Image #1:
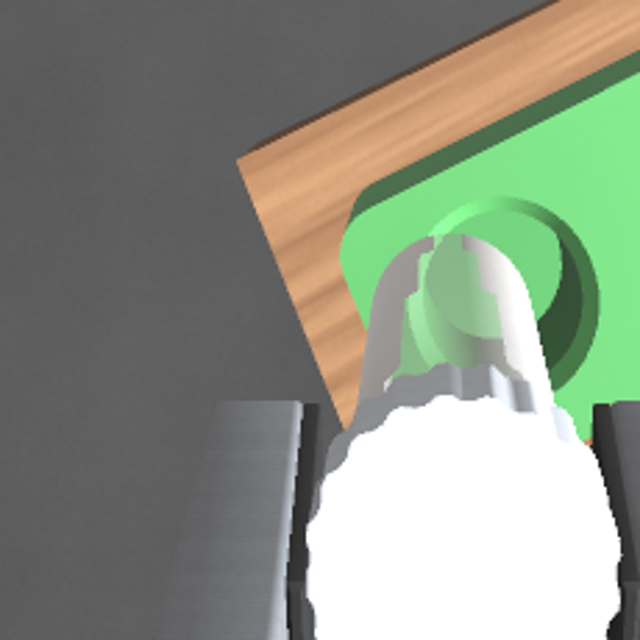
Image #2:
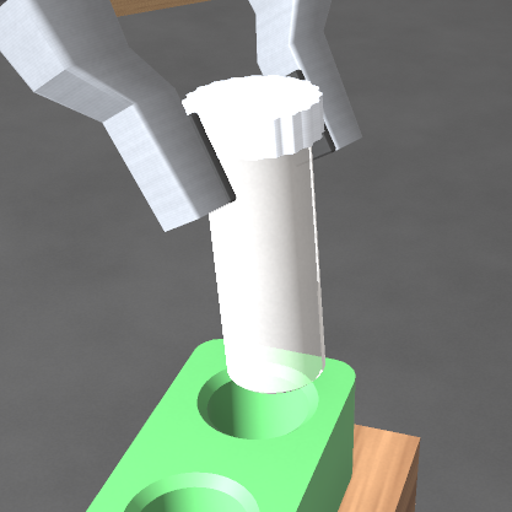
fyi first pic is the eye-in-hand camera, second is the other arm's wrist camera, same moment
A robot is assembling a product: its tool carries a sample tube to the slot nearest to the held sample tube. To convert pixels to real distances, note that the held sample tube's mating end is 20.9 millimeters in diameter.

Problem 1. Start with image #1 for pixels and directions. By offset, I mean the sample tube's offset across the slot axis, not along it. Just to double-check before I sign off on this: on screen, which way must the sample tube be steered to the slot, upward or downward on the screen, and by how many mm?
Upward, 1 mm
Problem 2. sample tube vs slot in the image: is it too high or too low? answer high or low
low
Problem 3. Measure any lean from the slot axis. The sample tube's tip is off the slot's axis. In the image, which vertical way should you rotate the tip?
Down
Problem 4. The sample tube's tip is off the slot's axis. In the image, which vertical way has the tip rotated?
Up
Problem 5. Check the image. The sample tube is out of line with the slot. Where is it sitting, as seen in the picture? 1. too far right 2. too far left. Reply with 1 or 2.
2
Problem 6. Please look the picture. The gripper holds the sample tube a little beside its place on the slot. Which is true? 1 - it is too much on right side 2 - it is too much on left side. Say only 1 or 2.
2
